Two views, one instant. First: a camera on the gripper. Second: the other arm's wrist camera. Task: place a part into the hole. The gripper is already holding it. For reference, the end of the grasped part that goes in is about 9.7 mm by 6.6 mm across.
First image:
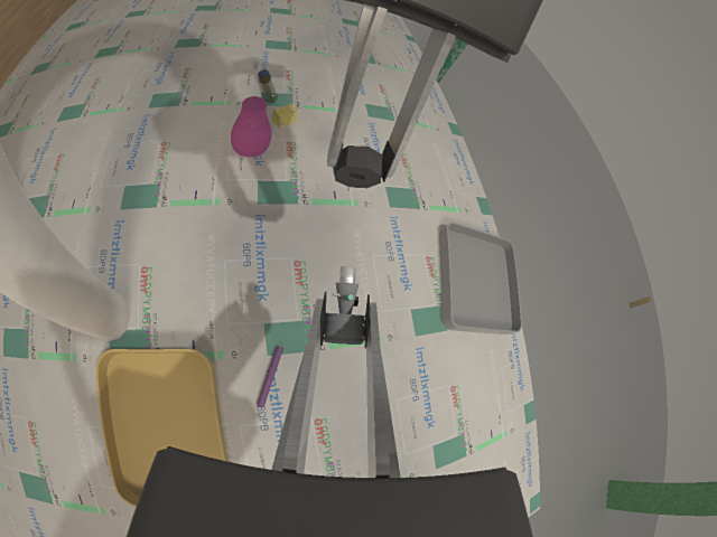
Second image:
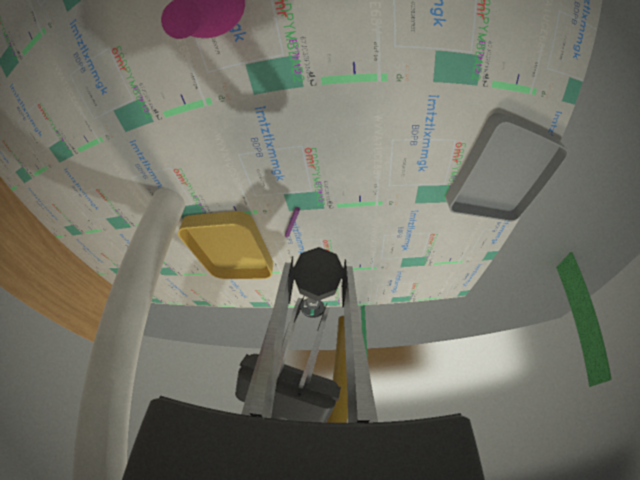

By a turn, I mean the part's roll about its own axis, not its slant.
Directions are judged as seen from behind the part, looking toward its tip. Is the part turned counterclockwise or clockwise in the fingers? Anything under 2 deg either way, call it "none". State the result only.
Clockwise
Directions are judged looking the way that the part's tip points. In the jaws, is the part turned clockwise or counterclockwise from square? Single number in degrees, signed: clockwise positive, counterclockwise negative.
14
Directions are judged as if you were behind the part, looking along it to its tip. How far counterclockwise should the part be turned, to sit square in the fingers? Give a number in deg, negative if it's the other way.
14
